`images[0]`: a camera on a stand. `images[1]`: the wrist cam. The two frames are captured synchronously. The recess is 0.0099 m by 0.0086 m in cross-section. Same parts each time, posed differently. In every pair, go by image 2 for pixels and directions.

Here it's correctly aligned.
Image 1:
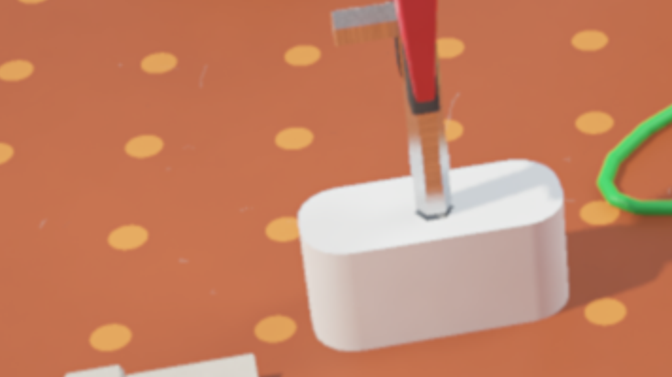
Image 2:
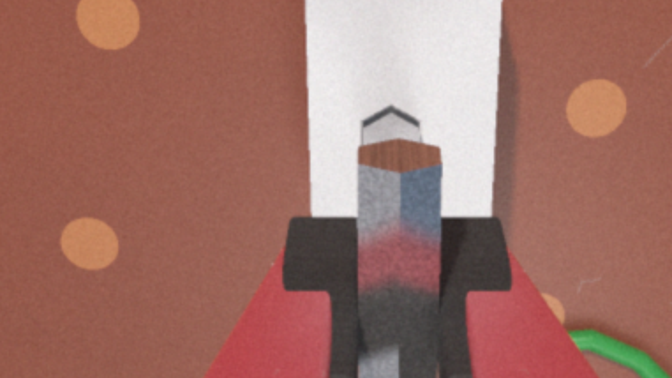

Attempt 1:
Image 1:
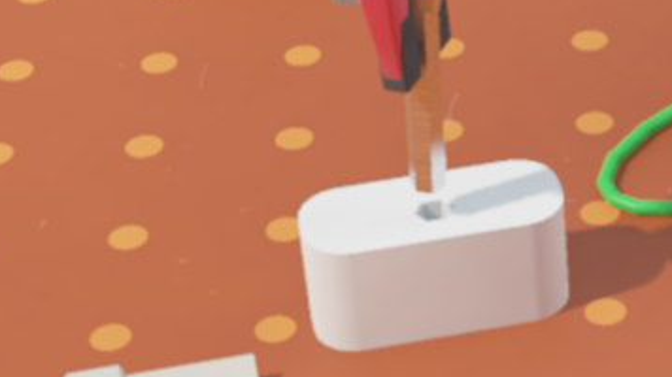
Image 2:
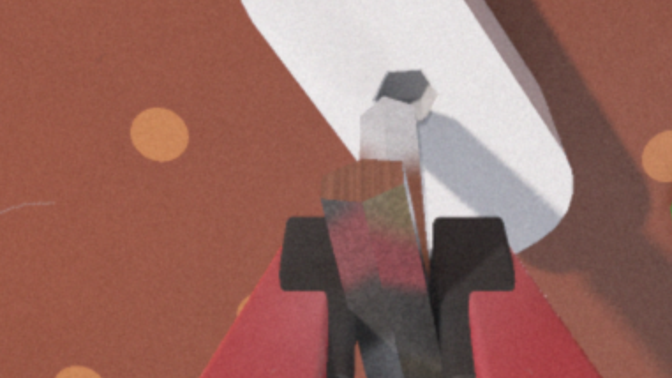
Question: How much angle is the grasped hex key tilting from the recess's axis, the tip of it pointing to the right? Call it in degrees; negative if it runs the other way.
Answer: 0
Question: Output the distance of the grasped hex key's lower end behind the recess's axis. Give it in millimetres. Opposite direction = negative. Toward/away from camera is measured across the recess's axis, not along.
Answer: 0.2
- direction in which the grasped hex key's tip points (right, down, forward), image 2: [-0.02, -0.52, 0.85]
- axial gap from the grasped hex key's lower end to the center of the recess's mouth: 9.7 mm

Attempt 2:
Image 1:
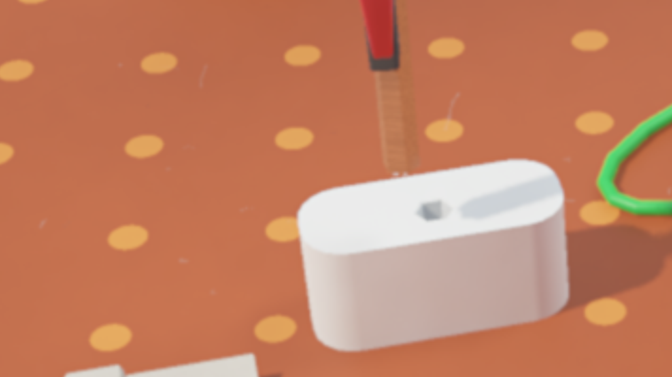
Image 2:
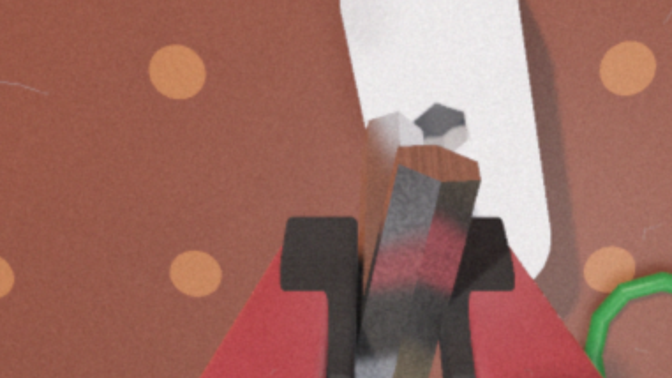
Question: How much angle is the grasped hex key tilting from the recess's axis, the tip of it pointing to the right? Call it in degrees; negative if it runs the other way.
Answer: 0
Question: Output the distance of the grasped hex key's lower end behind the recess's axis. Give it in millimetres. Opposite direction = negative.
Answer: -7.1
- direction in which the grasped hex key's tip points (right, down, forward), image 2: [-0.01, -0.47, 0.88]
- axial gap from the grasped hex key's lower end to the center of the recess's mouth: 20.3 mm

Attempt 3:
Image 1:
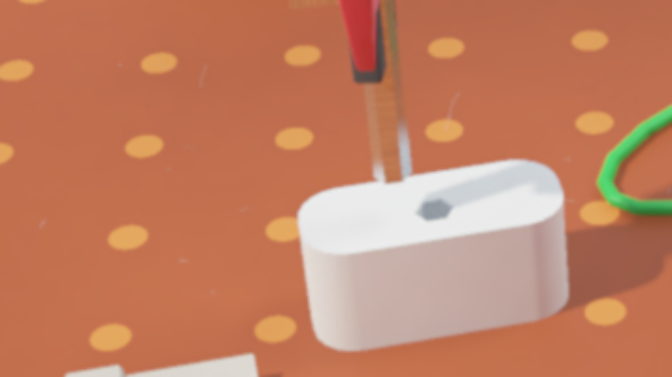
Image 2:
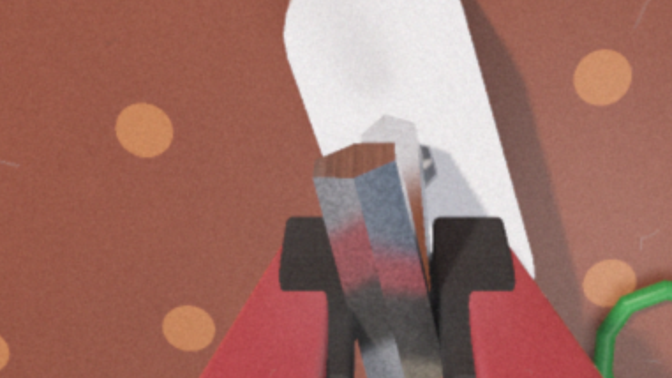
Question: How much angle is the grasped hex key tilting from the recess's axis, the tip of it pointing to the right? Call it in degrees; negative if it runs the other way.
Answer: 0
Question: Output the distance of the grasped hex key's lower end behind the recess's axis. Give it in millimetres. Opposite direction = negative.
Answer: -9.3
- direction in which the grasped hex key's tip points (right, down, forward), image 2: [-0.01, -0.46, 0.89]
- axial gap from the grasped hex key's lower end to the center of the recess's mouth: 12.3 mm

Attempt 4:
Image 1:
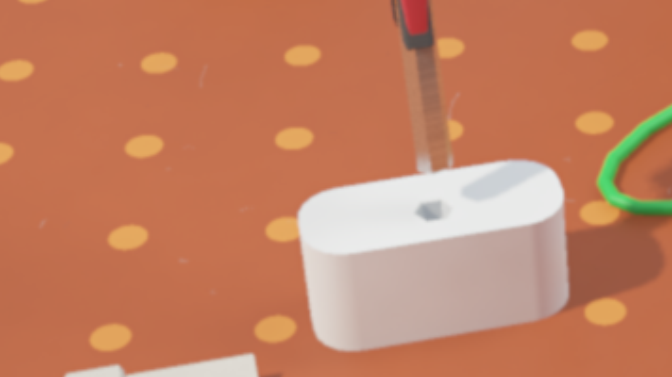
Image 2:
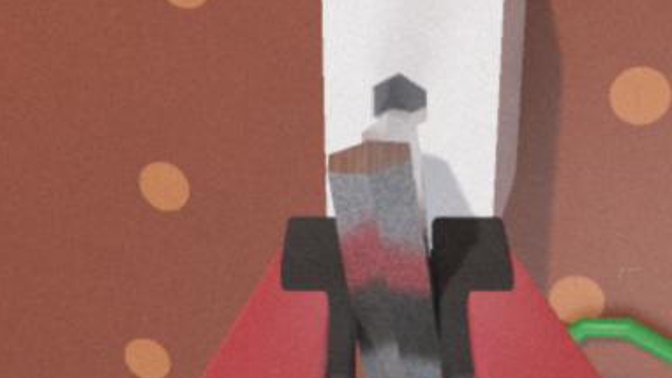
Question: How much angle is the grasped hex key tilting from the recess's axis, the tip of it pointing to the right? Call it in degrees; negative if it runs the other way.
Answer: -13
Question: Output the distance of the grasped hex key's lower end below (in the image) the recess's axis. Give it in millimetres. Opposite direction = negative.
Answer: 1.6
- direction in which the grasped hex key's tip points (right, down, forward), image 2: [-0.01, -0.46, 0.89]
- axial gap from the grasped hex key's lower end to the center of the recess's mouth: 11.8 mm

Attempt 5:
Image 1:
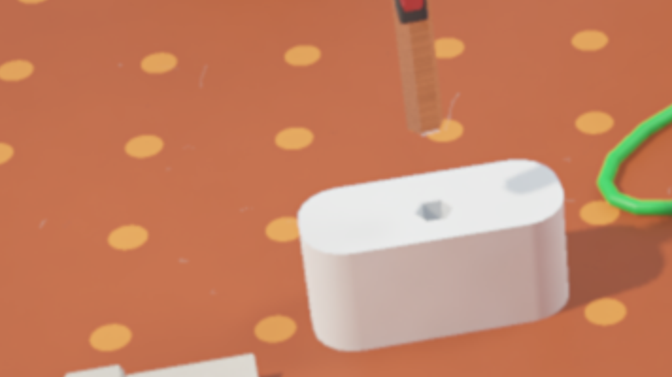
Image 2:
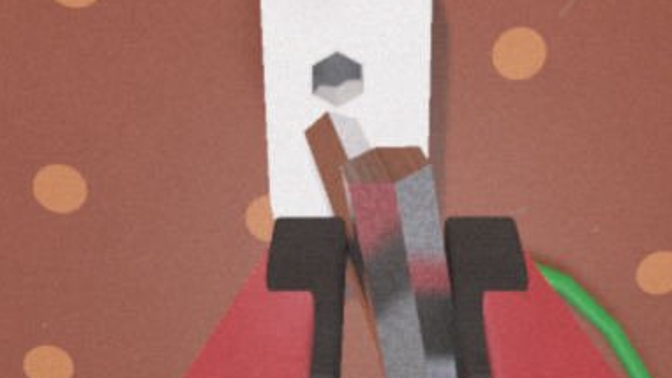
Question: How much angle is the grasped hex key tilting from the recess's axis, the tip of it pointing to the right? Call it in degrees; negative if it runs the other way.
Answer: -7
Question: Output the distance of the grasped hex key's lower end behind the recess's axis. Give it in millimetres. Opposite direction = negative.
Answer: -0.4
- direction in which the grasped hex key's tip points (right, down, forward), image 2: [-0.20, -0.47, 0.86]
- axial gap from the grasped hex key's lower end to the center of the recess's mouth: 26.9 mm
